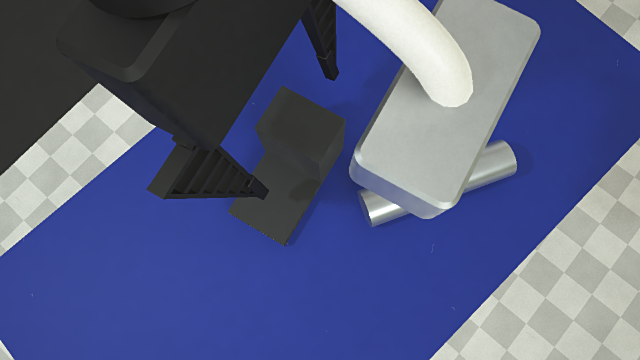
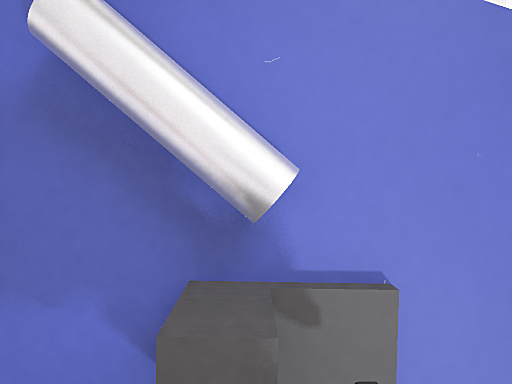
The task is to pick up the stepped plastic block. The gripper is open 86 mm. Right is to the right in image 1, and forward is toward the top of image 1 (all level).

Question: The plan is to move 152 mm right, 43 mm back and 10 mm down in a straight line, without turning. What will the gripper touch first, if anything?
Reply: Nothing
